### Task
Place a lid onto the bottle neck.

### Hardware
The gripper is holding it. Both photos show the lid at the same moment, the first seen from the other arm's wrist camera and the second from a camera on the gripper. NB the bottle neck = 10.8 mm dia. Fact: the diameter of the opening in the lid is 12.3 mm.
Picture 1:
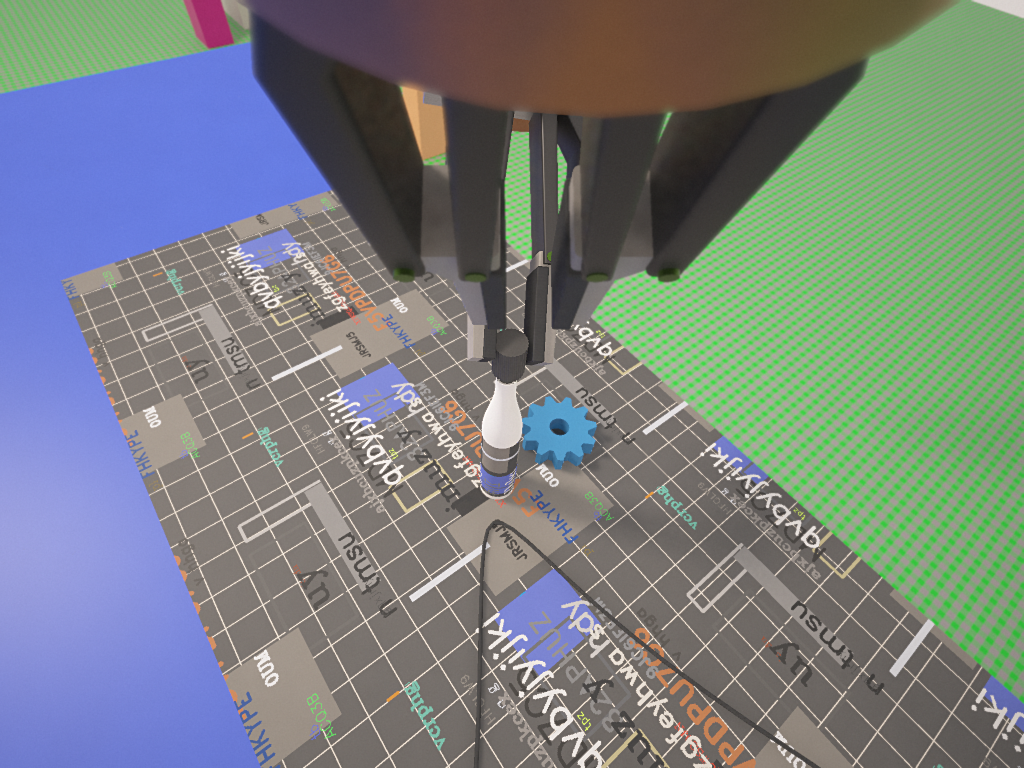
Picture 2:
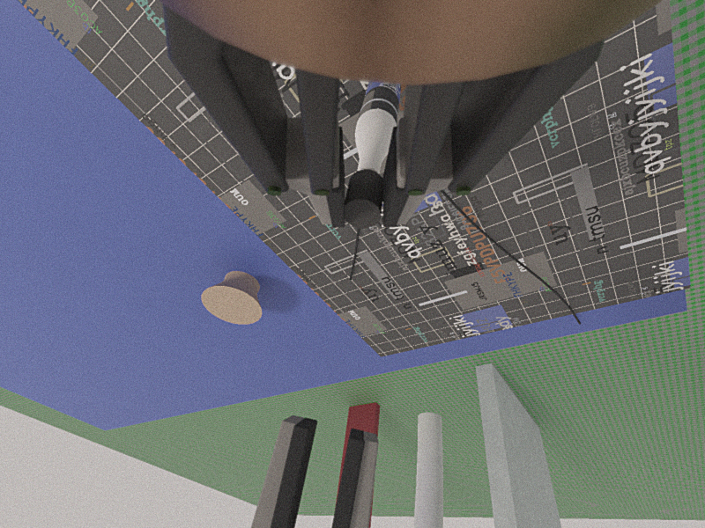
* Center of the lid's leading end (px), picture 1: (508, 368)
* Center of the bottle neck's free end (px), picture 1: (506, 376)
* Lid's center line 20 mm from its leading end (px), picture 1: (510, 343)
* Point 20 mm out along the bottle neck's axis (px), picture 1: (509, 350)
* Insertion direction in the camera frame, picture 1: [-0.06, 0.60, 0.80]
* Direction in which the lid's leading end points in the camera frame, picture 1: [-0.07, 0.54, 0.84]
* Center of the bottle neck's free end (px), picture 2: (367, 177)
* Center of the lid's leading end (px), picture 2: (366, 184)
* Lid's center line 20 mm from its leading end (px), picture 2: (361, 212)
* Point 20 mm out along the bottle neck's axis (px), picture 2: (362, 201)
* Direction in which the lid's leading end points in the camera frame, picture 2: [0.13, -0.75, 0.65]
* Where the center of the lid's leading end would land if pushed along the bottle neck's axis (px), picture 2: (368, 176)
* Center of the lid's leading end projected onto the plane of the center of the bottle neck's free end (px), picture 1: (507, 376)
